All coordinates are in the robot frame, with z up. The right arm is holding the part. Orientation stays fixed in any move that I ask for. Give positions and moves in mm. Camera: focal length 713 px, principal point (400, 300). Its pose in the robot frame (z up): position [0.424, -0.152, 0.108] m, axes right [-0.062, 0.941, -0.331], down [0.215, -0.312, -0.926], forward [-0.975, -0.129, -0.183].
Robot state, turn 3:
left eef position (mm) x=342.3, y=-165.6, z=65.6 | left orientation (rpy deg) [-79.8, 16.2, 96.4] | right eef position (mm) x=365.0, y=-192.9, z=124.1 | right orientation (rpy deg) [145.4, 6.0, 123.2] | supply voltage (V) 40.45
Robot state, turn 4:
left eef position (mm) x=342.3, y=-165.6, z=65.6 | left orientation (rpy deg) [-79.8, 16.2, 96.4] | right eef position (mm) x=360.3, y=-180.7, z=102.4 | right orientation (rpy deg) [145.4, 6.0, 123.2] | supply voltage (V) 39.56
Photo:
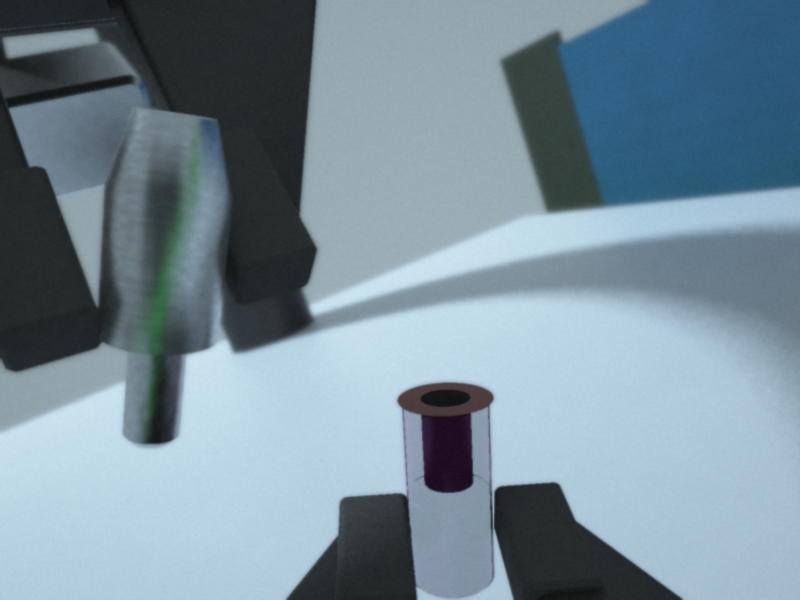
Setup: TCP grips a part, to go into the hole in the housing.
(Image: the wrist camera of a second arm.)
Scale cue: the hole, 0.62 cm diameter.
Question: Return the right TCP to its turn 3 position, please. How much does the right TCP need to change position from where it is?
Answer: x=4.7, y=-12.2, z=21.7
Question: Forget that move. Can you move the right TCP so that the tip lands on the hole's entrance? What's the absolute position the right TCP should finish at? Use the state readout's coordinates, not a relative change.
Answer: x=342.8, y=-153.4, z=91.3
